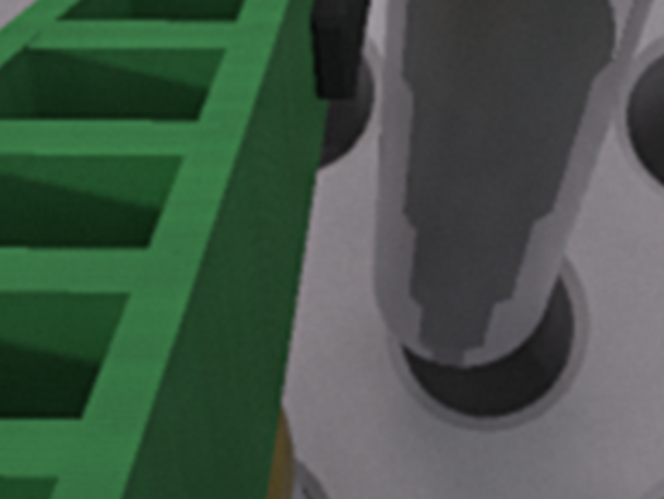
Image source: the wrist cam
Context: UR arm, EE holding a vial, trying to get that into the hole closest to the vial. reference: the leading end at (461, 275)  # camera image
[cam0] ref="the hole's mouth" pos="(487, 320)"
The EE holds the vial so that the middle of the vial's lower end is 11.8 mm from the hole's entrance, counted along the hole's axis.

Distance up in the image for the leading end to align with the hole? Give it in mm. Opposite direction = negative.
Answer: -2.9
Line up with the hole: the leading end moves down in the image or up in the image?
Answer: Down
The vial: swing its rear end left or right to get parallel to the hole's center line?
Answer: Left
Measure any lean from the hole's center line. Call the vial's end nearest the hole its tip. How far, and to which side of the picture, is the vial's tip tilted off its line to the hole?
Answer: 3° to the left
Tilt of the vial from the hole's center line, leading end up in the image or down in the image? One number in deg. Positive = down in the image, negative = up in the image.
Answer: 3
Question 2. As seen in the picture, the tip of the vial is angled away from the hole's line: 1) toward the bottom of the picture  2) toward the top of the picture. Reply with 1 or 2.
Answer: 1
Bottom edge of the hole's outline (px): (486, 415)
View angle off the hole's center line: 13°
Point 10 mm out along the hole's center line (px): (488, 302)
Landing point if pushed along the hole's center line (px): (461, 298)
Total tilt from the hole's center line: 5°
